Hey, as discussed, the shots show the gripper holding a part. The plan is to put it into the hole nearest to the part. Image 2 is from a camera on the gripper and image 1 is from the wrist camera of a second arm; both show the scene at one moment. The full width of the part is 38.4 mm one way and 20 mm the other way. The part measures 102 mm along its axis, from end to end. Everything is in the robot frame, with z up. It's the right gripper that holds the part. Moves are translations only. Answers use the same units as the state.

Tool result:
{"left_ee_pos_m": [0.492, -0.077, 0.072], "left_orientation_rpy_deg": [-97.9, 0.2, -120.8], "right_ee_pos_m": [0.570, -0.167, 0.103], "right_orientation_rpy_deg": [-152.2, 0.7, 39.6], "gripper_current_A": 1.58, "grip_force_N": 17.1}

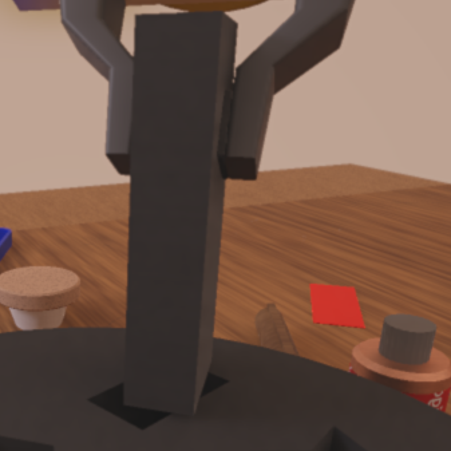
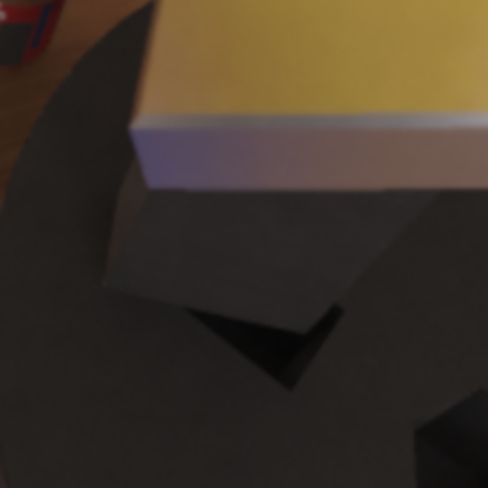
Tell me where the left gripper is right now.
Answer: [0.492, -0.077, 0.072]
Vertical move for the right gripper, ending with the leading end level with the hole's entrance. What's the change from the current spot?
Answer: [0.000, 0.000, -0.001]
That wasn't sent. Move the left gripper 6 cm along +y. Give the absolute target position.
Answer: [0.492, -0.017, 0.072]
